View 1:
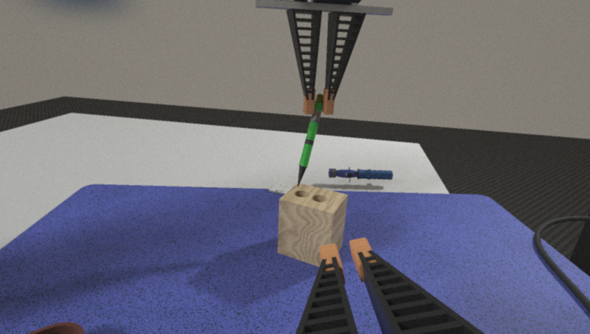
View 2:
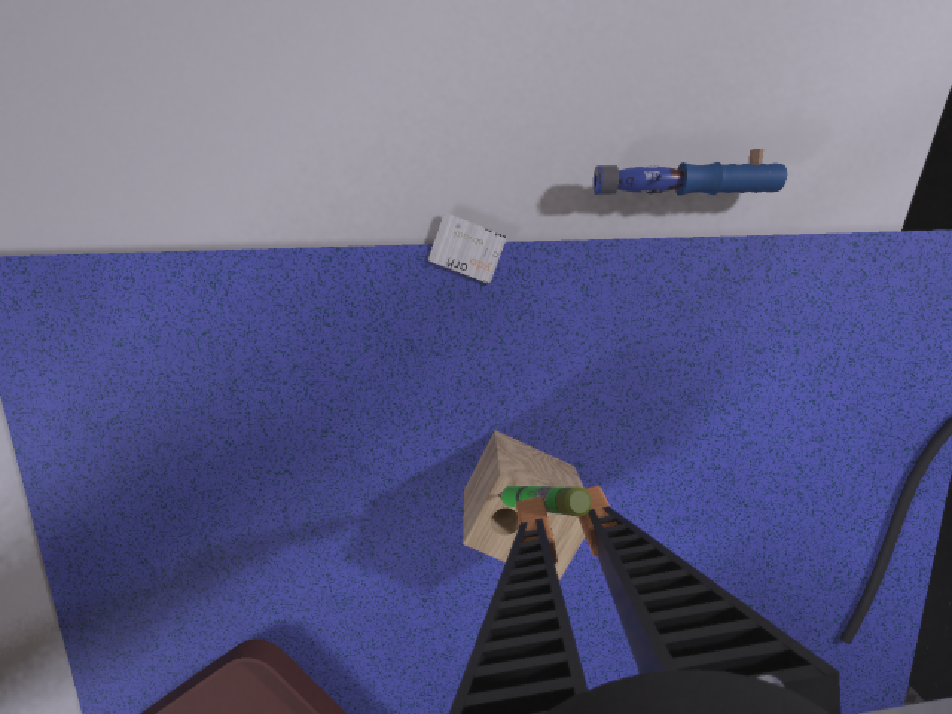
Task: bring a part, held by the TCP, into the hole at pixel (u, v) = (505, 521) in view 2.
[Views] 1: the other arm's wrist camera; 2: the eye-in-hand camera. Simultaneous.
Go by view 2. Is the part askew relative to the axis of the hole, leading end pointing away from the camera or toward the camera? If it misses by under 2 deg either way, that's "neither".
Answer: Away

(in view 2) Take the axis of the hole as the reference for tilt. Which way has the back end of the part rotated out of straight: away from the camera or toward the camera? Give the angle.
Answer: Toward the camera, 25°

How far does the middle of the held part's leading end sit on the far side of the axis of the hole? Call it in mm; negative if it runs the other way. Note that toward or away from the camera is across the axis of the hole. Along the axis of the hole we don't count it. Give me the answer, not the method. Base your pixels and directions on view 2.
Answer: -13

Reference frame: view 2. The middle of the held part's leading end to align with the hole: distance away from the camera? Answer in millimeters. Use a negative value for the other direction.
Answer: +13
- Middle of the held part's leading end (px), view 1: (297, 187)
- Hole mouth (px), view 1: (301, 193)
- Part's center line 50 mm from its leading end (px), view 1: (311, 133)
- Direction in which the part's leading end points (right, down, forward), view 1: [-0.25, 0.96, -0.09]
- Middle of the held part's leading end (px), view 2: (498, 495)
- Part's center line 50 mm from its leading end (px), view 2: (535, 498)
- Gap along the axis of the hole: 0 mm
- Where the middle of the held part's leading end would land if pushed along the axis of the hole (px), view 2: (498, 495)
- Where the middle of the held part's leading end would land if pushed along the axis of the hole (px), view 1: (297, 187)

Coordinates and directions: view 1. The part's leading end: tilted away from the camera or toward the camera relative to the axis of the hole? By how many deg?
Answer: Toward, 27 deg

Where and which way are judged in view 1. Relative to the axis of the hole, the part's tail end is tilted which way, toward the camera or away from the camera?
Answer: Away
